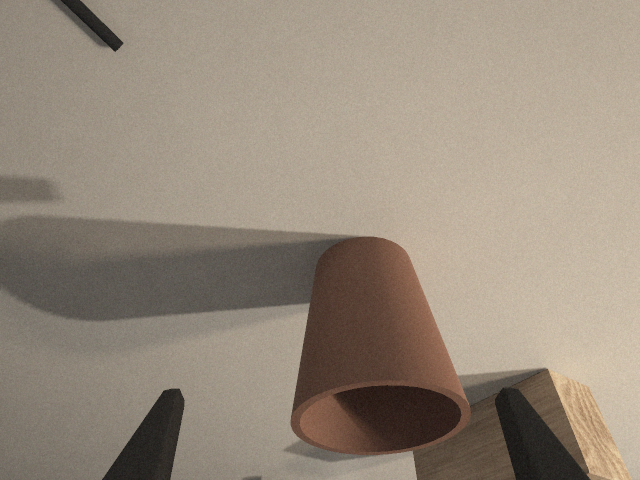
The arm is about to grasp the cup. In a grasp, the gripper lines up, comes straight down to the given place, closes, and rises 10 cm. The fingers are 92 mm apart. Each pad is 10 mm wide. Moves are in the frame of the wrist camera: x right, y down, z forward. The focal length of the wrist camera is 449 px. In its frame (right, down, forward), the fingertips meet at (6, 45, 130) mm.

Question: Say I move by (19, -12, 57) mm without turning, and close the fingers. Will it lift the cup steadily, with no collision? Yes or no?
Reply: Yes

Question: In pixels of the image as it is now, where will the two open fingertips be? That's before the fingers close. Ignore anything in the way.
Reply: (271, 317) and (490, 318)

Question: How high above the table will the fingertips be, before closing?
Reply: 38 mm

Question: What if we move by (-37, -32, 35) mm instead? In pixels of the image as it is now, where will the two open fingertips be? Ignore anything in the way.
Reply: (111, 273) and (362, 274)

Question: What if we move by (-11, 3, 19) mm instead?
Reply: (165, 382) and (441, 382)

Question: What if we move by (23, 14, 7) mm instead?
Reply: (265, 431) and (563, 429)

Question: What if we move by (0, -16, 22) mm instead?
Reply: (202, 324) and (472, 324)
